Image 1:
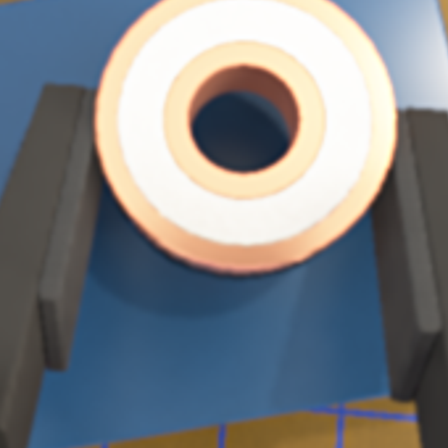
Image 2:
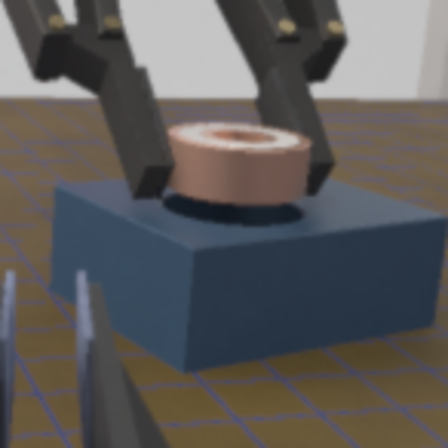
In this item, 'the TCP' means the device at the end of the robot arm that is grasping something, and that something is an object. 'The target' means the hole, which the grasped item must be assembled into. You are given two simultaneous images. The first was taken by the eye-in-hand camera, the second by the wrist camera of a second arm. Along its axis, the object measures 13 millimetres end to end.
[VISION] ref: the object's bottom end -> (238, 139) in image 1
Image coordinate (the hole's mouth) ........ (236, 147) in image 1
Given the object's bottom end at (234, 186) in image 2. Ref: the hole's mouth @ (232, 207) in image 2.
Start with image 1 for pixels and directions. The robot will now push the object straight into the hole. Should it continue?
Yes. It's lined up and straight, so guide it straight in.
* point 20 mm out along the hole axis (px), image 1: (244, 115)
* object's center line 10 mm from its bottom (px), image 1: (242, 124)
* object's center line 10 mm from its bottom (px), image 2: (237, 147)
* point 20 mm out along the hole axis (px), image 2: (239, 129)
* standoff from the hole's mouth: 5.3 mm
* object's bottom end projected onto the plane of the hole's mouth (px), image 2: (232, 207)
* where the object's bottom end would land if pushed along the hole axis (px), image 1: (236, 147)
